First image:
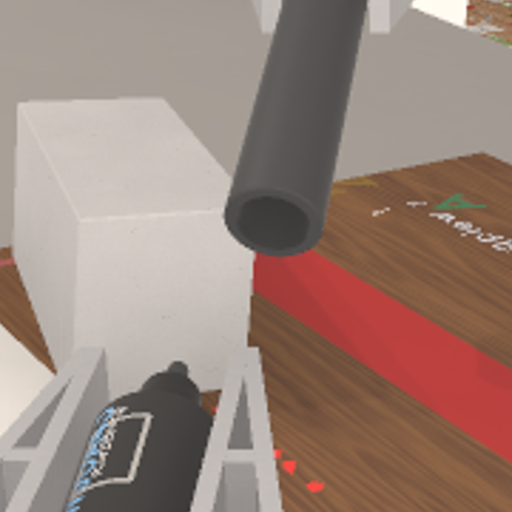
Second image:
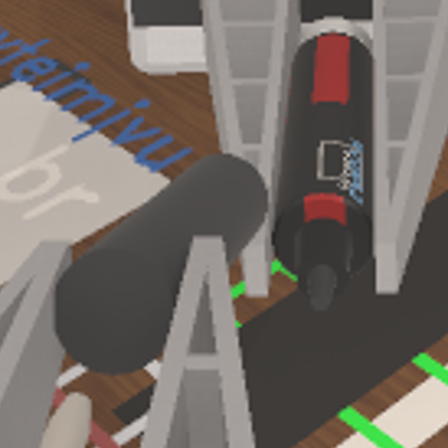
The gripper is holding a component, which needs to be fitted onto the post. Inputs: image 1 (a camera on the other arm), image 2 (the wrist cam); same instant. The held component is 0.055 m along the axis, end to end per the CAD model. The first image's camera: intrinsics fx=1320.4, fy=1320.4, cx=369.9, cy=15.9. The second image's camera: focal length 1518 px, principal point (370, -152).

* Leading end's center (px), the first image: (273, 223)
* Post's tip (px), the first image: (178, 369)
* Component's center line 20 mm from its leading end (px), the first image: (297, 119)
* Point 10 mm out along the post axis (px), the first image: (189, 328)
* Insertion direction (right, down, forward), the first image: [-0.02, 0.31, -0.95]
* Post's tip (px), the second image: (320, 303)
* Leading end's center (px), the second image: (223, 200)
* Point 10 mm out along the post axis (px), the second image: (318, 346)
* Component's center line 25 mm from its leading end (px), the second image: (180, 242)
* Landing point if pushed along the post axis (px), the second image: (225, 187)
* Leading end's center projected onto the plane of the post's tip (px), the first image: (270, 236)
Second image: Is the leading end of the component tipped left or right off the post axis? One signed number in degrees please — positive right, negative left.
8
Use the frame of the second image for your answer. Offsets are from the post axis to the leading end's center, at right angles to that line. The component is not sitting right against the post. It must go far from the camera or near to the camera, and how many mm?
Far from the camera, by 17 mm.
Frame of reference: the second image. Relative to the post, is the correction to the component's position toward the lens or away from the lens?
Away from the lens
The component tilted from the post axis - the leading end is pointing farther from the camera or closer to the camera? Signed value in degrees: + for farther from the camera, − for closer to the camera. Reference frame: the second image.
18
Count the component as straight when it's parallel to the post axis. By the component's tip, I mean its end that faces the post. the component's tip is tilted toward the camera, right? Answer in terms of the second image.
no
